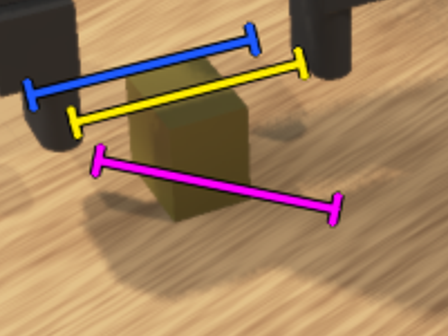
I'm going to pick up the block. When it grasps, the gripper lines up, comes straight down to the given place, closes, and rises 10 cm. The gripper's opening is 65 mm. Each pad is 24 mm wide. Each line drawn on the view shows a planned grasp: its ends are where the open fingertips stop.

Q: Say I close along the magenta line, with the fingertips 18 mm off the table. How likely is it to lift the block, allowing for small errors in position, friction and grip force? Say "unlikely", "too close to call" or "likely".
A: unlikely
